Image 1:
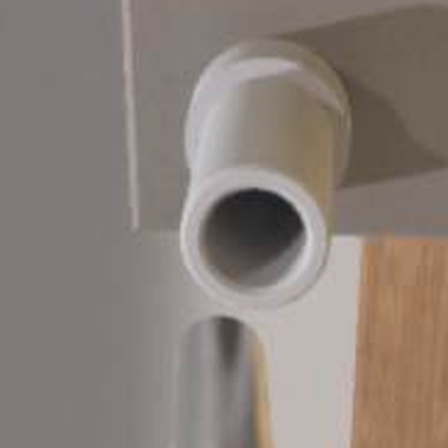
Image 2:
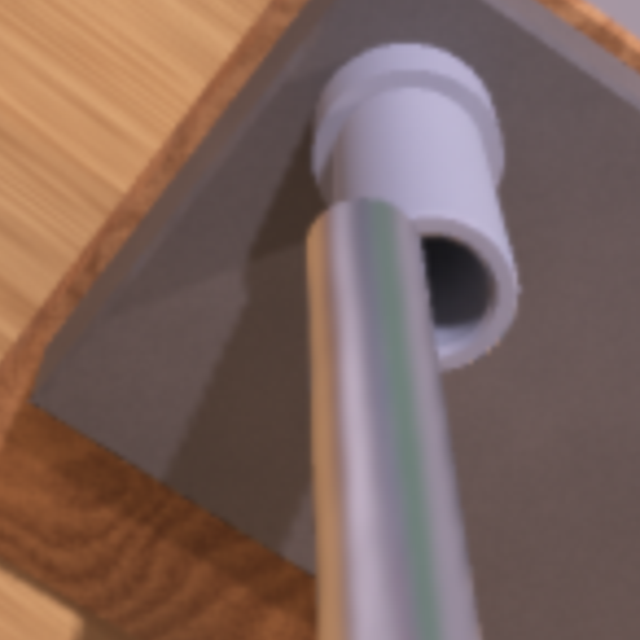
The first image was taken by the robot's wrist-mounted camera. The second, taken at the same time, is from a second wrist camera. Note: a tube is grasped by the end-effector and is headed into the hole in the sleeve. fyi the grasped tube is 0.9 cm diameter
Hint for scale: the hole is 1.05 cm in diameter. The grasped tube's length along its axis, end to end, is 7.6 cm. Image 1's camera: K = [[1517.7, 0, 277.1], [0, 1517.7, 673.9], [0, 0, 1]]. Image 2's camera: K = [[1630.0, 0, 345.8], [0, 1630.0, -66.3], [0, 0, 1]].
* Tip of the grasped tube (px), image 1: [220, 358]
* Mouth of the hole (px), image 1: [255, 241]
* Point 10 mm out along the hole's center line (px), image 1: [250, 281]
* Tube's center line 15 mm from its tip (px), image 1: [221, 419]
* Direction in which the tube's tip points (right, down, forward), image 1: [-0.04, -0.55, 0.84]
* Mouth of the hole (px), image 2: [428, 296]
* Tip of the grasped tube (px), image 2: [363, 248]
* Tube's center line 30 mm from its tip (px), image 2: [388, 518]
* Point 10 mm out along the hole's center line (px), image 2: [437, 357]
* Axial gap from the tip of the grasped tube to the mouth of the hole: 7 mm
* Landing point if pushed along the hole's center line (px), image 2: [360, 207]
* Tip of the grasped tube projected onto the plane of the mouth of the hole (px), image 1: [224, 326]
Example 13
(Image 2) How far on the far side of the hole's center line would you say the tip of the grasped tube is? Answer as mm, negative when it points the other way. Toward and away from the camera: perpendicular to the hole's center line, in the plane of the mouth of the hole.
-9
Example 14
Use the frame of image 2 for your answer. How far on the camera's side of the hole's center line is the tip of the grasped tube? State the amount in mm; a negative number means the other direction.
9
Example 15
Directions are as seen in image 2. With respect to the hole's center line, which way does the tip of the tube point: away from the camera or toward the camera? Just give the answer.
Toward
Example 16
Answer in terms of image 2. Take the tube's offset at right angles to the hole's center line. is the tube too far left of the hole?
yes
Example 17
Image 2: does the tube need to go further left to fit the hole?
no
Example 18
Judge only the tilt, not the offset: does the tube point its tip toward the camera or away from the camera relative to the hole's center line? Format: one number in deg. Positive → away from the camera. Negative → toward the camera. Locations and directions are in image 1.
5.2
